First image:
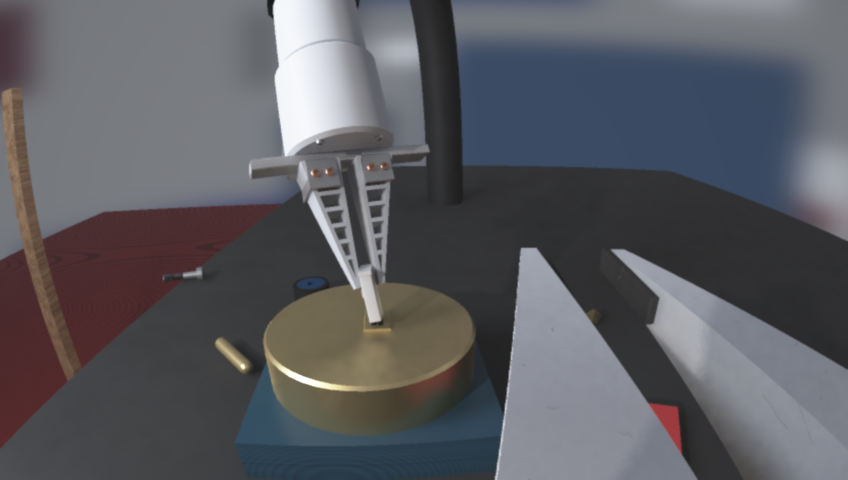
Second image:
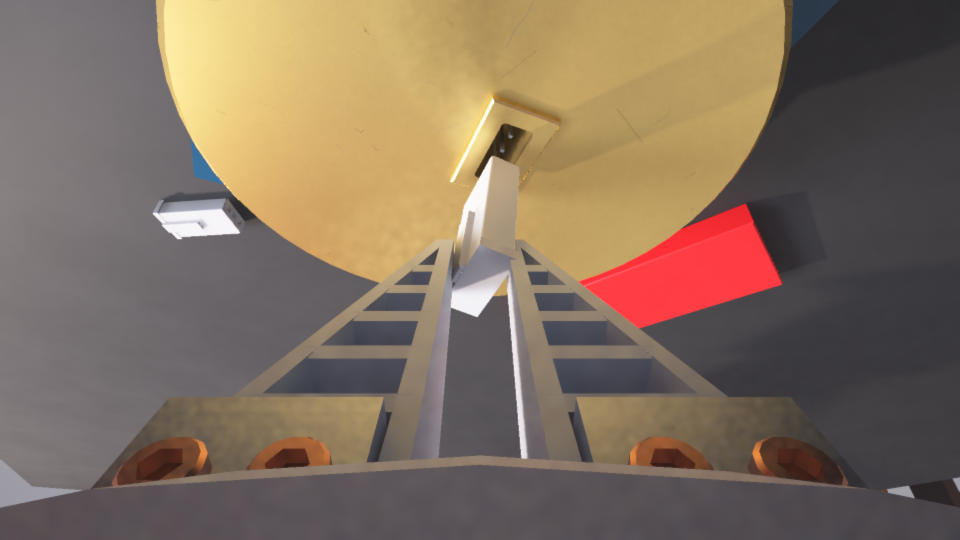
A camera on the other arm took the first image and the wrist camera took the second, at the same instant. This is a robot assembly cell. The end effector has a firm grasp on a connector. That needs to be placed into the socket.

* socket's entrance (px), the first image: (377, 318)
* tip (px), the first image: (376, 317)
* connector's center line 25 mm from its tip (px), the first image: (367, 275)
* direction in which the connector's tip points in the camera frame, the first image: [0.18, 0.97, 0.19]
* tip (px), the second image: (491, 187)
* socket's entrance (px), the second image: (502, 155)
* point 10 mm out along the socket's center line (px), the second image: (503, 188)
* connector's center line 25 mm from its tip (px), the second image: (480, 266)
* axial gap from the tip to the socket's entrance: 4.4 mm
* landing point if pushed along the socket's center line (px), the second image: (490, 174)
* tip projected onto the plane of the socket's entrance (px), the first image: (376, 323)

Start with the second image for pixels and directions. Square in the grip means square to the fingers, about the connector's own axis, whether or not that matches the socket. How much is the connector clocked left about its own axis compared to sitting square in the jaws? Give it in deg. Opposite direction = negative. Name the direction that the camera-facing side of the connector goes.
-24

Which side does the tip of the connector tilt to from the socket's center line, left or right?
right

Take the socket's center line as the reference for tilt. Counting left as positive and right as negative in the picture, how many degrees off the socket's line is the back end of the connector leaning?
5°

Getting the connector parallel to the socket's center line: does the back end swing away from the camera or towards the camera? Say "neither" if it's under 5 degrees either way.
away

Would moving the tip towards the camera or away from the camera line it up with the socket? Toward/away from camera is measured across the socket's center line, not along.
towards

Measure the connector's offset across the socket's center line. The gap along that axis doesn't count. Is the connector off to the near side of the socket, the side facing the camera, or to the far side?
far

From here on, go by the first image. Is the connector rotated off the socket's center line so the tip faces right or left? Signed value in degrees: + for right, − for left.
+9

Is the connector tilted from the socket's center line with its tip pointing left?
no
